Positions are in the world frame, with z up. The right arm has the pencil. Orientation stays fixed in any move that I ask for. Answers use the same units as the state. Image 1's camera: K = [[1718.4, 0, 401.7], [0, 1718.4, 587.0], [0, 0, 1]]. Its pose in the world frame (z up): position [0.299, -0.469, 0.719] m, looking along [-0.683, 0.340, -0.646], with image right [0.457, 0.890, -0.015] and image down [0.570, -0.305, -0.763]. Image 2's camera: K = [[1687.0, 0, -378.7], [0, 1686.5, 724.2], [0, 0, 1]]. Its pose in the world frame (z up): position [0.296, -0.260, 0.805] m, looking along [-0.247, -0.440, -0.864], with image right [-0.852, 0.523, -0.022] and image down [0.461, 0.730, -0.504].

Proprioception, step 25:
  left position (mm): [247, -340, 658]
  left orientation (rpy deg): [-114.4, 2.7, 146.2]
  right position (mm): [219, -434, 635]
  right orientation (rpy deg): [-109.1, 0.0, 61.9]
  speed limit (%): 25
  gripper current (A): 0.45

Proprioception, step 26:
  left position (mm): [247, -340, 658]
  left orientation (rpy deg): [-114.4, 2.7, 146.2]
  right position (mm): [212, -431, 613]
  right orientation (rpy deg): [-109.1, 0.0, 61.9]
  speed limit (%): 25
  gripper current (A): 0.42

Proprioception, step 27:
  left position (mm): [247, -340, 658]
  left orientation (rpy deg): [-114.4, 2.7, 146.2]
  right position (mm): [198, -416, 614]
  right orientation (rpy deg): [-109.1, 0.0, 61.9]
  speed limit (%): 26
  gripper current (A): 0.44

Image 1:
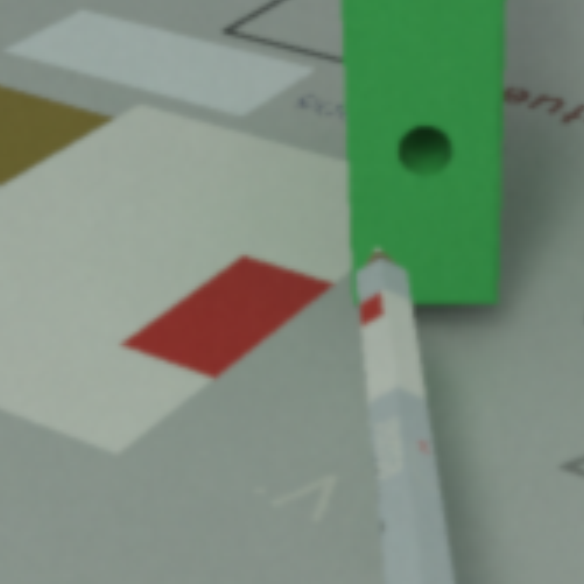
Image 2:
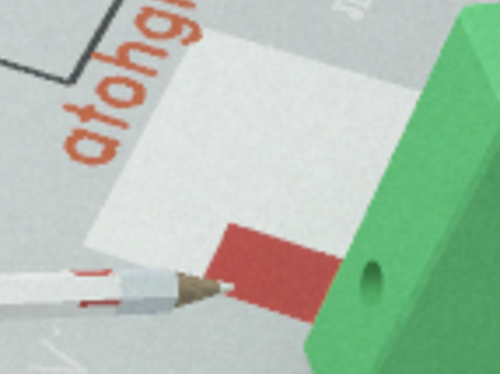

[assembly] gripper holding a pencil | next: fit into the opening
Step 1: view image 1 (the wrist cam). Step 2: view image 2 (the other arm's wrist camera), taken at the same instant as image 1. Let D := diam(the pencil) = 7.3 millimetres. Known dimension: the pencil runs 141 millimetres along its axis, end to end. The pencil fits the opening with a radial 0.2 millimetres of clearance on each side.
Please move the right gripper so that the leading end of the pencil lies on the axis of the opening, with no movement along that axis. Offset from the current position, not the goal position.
[3, 6, 5]
